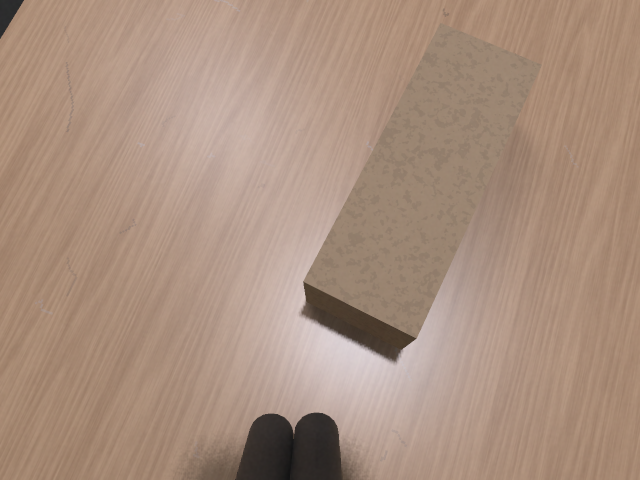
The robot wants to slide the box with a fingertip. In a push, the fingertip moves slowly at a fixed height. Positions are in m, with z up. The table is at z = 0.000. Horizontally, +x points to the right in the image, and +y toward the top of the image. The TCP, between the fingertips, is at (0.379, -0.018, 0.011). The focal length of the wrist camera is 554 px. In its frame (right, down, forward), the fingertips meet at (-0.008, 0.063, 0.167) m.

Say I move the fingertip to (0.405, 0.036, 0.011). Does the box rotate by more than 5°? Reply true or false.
false

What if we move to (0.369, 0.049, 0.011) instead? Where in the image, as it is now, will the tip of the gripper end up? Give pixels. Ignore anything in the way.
(268, 237)

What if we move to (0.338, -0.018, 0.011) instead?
(159, 448)

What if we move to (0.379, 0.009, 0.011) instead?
(295, 358)
